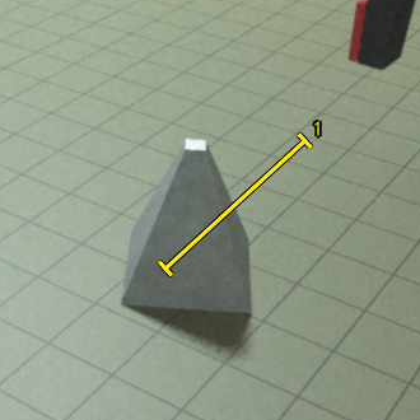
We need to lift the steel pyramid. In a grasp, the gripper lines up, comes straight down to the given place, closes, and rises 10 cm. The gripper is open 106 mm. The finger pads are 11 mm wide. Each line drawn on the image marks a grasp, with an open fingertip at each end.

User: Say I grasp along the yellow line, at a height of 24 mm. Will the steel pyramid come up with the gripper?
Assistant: No.
